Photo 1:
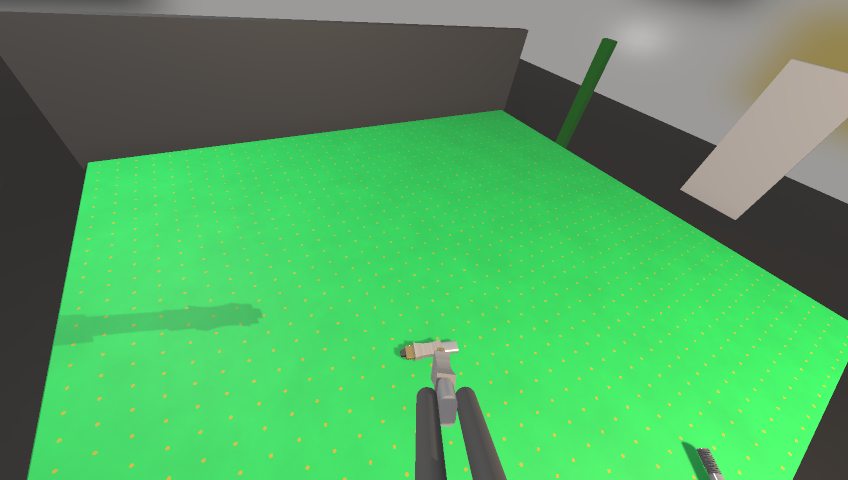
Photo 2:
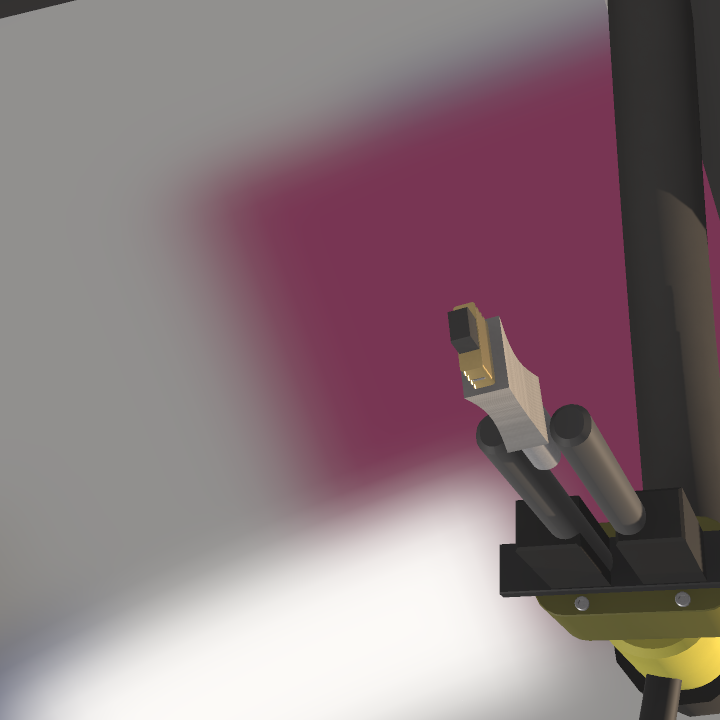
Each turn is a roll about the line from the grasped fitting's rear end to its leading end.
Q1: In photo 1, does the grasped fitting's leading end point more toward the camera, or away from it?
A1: Away
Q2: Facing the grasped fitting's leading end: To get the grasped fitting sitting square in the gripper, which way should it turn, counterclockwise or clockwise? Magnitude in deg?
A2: Clockwise, 7 degrees
